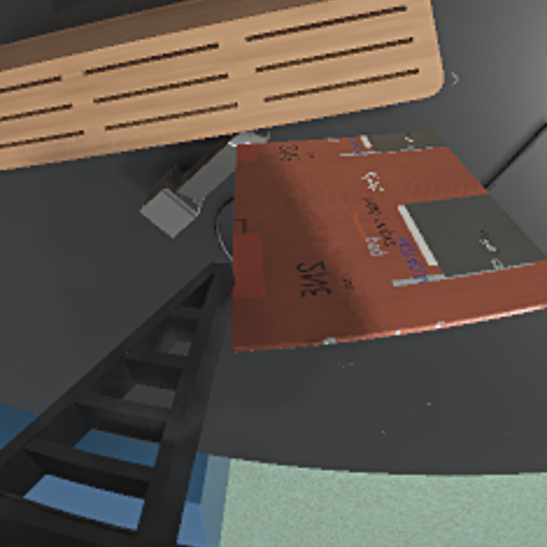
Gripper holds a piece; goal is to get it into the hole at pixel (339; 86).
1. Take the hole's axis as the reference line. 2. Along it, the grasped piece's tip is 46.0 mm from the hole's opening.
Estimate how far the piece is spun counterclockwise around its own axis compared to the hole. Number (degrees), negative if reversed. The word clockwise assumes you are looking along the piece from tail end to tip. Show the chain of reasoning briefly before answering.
Across its tip, its midline runs from [242, 145] to [428, 132]
Matched to the hole, that would run from [246, 164] to [426, 114]
So it's rolled about 12° clockwise
Final answer: -12

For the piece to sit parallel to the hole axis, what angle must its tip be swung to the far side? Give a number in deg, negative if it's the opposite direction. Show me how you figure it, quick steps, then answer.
Tip at [336, 139]
50 mm back along its center line: [370, 223]
If it were straight, that would be at [326, 262]
The difference has a component of 37.8 px to the near side
At about 3.8 px/mm, that's 37.8 / 3.8 = 9.9 mm
Its tail end leans asin(9.9 / 50) = 11° that way, so its tip points to the far side
Final answer: -11

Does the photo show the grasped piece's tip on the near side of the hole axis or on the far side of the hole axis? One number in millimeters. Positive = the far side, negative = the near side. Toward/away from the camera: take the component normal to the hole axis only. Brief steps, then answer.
Tip at [336, 139], hole at [339, 86]
Gap along the axis ≈ 46.0 mm
Pushed straight in, it lands at [343, 70]
Its miss has a component of 15.7 px to the near side
Scale that way ≈ 2.68 px/mm
Offset = 15.7 / 2.68 = 5.9 mm
Final answer: -5.9

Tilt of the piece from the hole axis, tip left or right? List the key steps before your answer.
Tip at [336, 139]
50 mm back along its center line: [370, 223]
If it were straight, that would be at [326, 262]
The difference has a component of 40.3 px right
At about 5.02 px/mm, that's 40.3 / 5.02 = 8.0 mm
Its tail end leans asin(8.0 / 50) = 9° that way, so its tip points left
Final answer: left

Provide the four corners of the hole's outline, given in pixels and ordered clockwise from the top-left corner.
[263, 97], [417, 68], [418, 73], [265, 102]

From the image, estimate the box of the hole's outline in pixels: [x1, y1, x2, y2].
[263, 68, 418, 102]

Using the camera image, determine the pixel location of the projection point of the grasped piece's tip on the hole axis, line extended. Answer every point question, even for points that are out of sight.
[332, 157]
